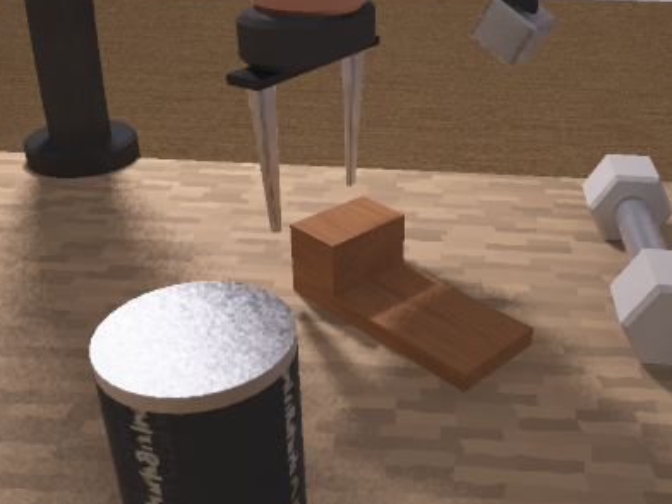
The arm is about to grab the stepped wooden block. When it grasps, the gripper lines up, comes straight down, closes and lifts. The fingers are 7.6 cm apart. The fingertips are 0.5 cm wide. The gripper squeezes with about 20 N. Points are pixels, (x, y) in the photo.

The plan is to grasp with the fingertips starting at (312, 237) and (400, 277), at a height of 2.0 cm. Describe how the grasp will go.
It's held firmly, and lifts cleanly.
